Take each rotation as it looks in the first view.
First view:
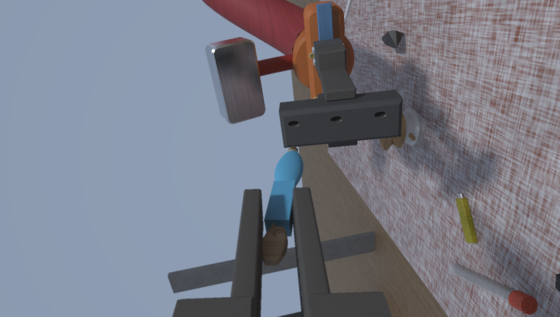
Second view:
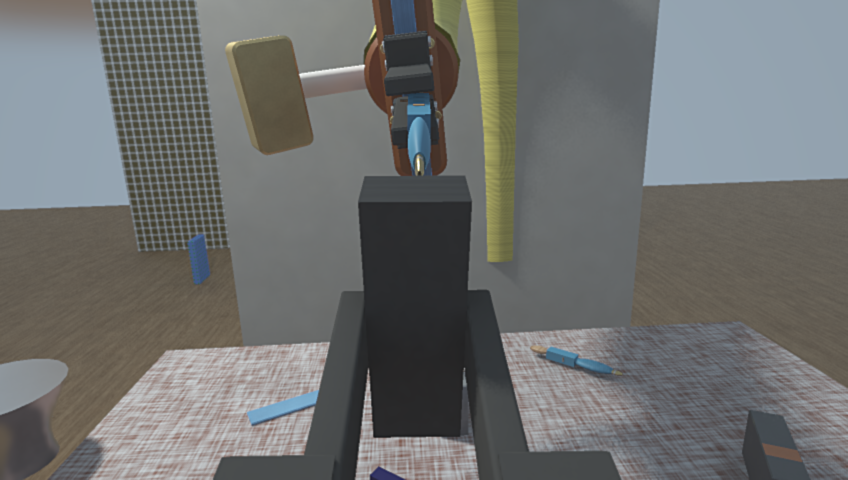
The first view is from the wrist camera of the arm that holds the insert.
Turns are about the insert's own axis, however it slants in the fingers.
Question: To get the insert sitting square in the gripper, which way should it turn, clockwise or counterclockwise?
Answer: clockwise

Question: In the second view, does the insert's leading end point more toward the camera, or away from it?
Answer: toward
